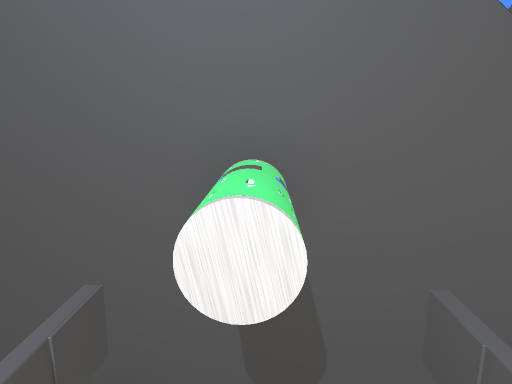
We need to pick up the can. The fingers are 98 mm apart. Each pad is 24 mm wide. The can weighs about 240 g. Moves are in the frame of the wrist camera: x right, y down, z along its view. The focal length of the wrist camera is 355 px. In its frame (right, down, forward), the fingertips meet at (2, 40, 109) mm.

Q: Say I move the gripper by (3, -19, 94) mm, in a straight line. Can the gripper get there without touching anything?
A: Yes
